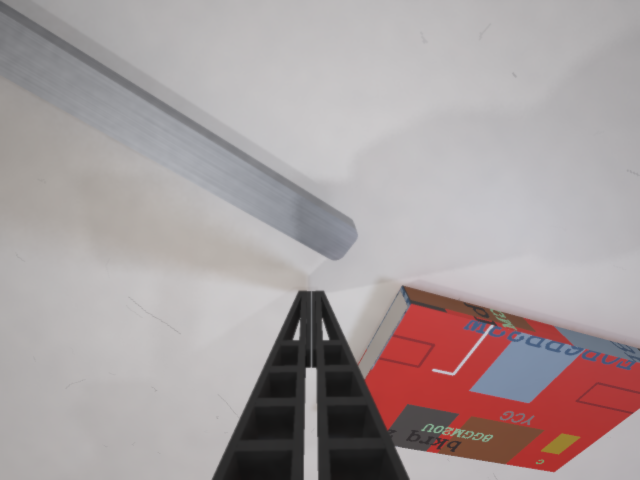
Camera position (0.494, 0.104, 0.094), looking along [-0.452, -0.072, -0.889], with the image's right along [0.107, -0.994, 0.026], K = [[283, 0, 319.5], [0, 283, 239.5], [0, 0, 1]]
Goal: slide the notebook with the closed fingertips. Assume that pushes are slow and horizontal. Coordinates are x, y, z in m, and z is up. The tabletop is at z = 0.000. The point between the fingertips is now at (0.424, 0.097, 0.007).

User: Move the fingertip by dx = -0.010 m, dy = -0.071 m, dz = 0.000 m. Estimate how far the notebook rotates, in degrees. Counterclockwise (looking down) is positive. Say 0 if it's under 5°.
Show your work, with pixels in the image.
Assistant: The push goes from (311, 298) to (476, 329).
In the image, it goes mostly right.
The center of mass is at (491, 395).
The push's line passes above the center of mass.
Pushing right, above the center of mass, turns it clockwise.
Answer: -15
